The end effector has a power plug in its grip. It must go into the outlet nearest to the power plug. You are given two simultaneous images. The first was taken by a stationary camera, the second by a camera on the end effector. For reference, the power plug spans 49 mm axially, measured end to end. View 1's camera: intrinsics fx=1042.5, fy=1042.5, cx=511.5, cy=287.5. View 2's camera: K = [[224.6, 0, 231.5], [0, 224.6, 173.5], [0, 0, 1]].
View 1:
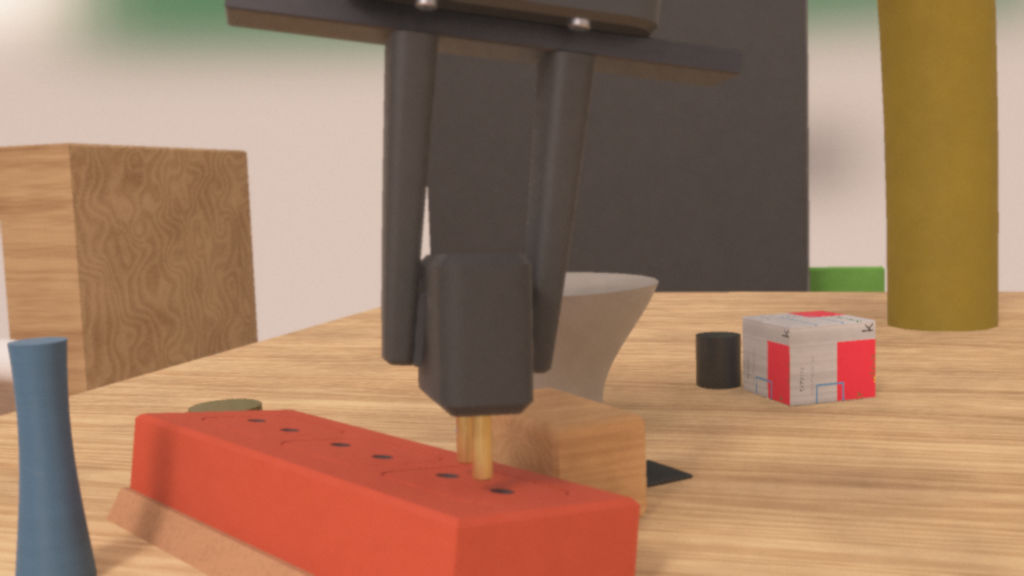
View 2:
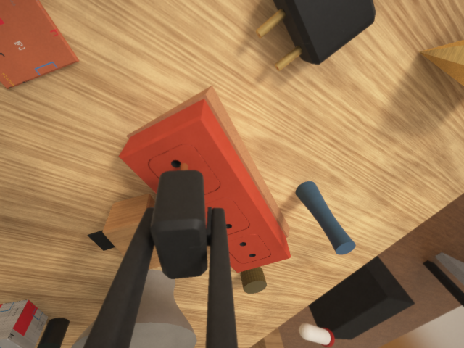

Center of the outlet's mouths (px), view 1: (473, 483)
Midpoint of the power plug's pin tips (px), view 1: (474, 470)
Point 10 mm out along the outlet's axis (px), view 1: (477, 439)
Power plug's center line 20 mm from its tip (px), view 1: (472, 382)
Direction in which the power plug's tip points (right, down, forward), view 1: [0.02, 1.00, 0.03]
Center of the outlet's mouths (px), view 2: (185, 175)
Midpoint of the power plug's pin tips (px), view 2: (185, 179)
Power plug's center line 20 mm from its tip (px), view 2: (184, 204)
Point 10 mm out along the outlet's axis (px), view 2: (183, 187)
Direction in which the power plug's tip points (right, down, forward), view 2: [-0.13, -0.63, 0.77]
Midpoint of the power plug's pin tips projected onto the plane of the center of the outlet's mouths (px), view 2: (186, 176)
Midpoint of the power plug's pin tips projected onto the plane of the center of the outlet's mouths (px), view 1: (473, 482)
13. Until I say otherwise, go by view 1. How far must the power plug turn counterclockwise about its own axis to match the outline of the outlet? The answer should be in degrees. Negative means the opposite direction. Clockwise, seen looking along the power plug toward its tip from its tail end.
+29
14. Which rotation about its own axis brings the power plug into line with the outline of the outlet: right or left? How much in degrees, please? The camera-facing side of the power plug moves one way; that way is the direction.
29° right
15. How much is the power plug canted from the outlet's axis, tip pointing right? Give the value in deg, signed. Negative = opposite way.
+5
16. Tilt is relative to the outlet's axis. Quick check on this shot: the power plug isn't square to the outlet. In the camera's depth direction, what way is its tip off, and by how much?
Away from the camera, 2°
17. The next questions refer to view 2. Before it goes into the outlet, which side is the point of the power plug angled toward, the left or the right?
It's angled toward the left.
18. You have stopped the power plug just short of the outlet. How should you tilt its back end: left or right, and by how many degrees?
Left, 5°
